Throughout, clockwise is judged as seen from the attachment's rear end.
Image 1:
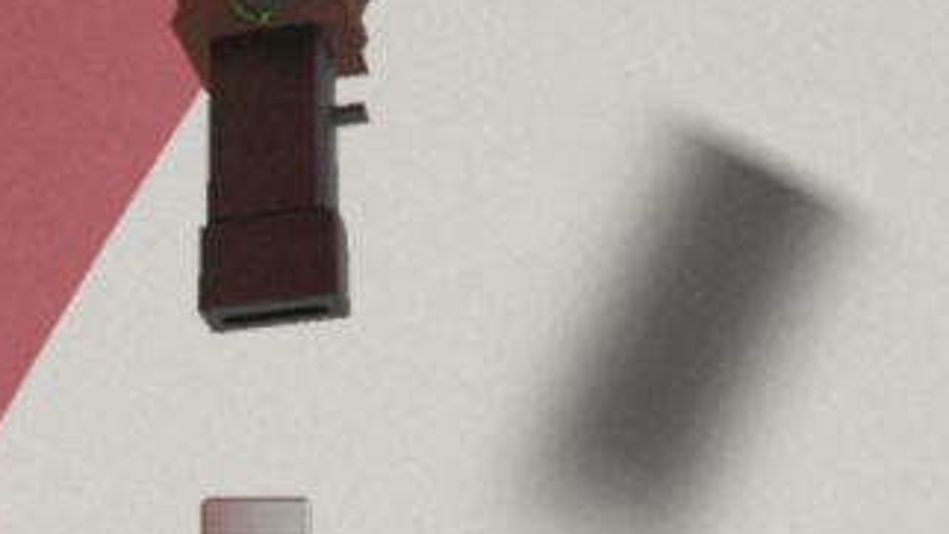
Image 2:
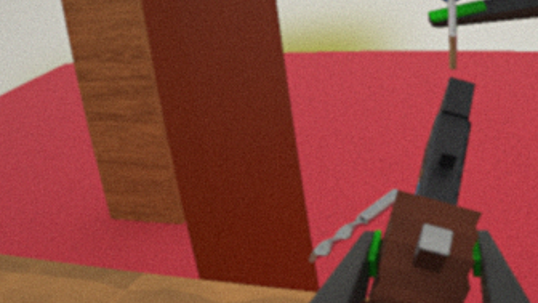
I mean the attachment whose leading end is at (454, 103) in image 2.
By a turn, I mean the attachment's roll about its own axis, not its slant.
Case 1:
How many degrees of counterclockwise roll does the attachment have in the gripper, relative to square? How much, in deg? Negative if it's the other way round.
-14

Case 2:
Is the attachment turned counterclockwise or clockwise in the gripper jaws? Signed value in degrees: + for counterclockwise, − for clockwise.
-14
